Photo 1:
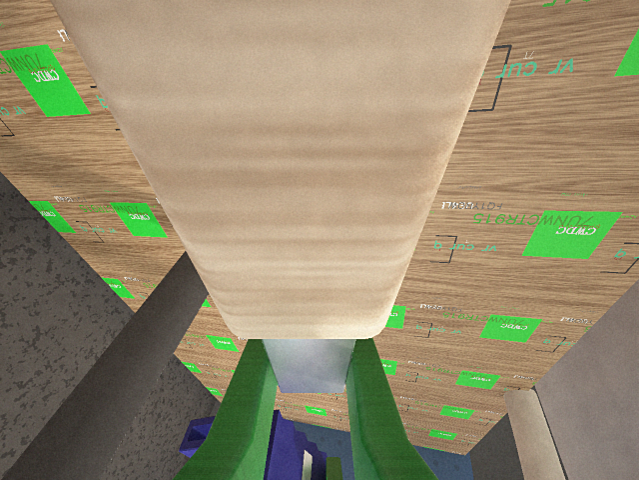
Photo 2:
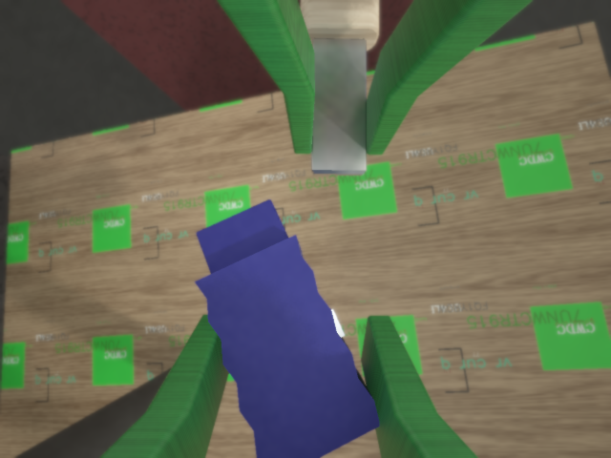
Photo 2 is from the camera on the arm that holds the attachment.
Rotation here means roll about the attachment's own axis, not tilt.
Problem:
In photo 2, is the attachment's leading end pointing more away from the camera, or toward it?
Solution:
Away

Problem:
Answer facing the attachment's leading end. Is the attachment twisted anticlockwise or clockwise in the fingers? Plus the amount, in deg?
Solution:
3° clockwise

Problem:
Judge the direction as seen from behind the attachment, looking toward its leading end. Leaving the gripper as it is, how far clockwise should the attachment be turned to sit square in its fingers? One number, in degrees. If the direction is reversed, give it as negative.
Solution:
3
